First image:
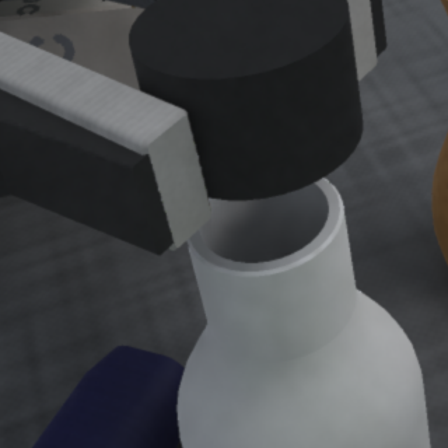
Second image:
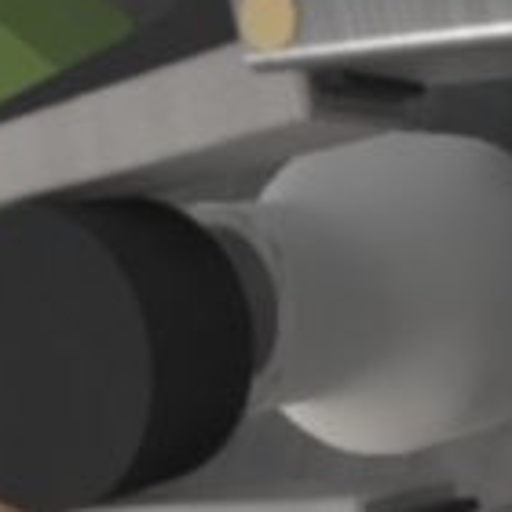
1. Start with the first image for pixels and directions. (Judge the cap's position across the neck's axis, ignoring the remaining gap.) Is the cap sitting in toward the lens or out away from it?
out
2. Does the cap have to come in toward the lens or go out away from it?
in
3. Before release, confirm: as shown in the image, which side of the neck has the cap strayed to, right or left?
Right
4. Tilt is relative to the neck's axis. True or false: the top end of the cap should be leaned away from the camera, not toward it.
False
